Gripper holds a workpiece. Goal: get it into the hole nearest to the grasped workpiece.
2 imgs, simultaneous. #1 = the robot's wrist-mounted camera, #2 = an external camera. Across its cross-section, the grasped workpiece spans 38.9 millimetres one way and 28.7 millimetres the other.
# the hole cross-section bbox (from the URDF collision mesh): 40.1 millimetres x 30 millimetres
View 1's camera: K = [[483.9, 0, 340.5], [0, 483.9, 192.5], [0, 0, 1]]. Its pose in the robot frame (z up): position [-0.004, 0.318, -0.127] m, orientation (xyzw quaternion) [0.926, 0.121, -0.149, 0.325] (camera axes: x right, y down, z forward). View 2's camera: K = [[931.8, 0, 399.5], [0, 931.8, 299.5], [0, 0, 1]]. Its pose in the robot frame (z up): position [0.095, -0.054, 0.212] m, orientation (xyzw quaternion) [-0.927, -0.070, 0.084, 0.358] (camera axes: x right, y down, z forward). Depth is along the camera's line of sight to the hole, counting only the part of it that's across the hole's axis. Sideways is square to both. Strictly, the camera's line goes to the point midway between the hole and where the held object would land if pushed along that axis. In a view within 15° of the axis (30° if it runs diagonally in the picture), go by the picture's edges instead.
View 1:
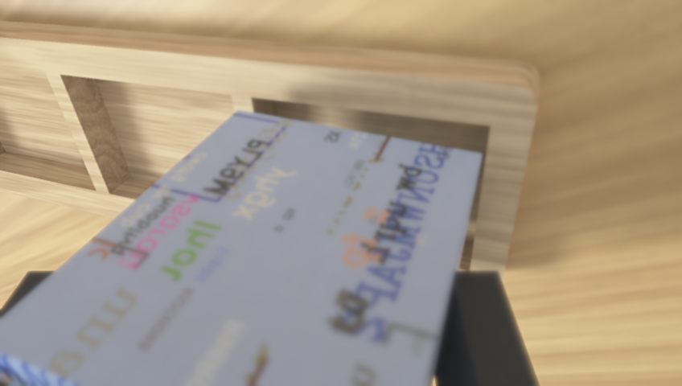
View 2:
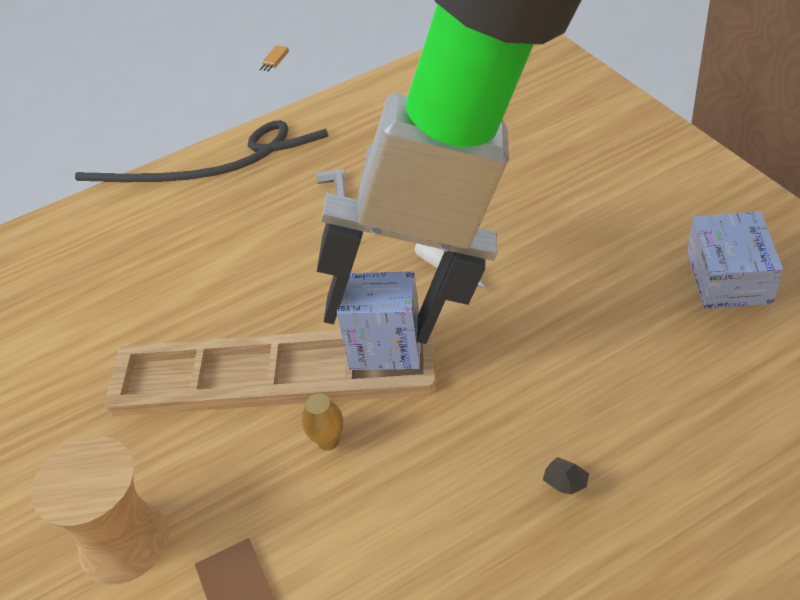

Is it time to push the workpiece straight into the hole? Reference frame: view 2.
Not yet. Twist the workpiece 3 degrees counterclockwise, as seen from its back end. Then guide it straight in.

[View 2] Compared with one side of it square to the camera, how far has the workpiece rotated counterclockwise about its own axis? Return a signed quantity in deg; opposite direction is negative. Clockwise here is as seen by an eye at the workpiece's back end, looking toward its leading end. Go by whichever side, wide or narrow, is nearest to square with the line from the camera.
-11
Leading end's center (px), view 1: (351, 203)
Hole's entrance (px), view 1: (363, 186)
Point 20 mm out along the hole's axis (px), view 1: (319, 262)
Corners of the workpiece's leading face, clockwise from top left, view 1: (239, 109), (482, 152), (454, 289), (257, 239)
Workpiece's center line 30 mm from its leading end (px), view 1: (271, 345)
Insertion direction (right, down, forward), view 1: [0.35, -0.57, 0.74]
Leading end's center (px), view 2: (385, 349)
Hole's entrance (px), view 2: (387, 355)
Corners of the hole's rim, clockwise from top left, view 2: (353, 338), (422, 333), (423, 374), (351, 379)
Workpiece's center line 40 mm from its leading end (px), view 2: (377, 301)
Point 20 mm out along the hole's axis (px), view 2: (383, 332)
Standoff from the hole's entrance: 5.3 mm
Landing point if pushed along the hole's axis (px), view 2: (386, 355)
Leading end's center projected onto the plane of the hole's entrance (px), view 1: (361, 185)
